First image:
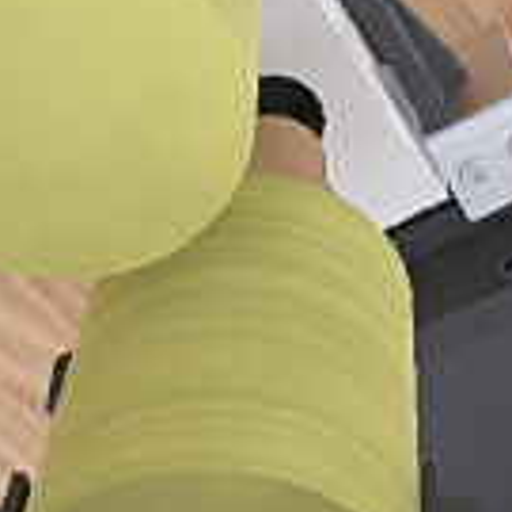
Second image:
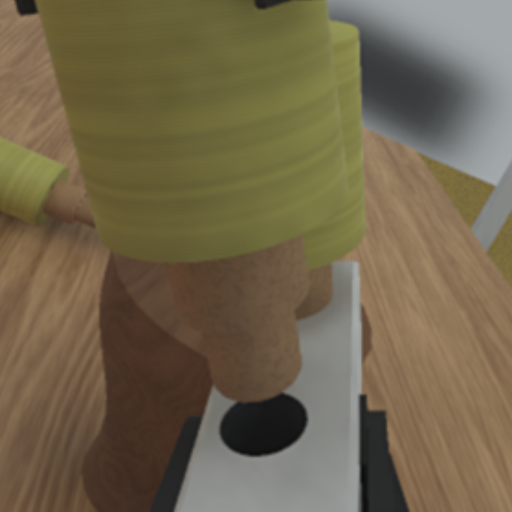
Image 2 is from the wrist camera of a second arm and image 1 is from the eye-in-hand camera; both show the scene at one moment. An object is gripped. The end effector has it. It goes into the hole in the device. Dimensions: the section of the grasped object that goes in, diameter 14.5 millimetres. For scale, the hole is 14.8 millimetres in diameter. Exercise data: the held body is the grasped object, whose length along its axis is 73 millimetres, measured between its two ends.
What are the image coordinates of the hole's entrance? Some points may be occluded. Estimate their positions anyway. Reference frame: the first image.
[273, 122]
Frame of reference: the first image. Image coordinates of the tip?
[272, 160]
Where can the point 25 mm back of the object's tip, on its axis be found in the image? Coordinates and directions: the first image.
[257, 277]
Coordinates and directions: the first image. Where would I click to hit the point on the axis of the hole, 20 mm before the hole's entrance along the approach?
[271, 200]
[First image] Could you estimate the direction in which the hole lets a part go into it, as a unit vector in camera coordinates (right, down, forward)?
[-0.06, -0.38, 0.92]
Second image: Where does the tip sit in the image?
[258, 372]
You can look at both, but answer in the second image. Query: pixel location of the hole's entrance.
[263, 422]
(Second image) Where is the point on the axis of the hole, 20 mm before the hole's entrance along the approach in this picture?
[252, 321]
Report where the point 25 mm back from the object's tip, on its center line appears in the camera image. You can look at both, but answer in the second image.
[232, 235]
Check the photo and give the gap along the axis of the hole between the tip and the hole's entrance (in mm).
10
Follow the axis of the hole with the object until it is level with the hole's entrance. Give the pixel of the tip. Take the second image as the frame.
[263, 422]
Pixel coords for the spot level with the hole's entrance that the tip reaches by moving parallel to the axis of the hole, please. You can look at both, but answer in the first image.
[273, 122]
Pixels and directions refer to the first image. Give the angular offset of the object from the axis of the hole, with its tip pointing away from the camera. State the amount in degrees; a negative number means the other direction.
-2
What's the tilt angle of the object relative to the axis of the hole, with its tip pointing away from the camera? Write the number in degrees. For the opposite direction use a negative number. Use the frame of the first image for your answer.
-2
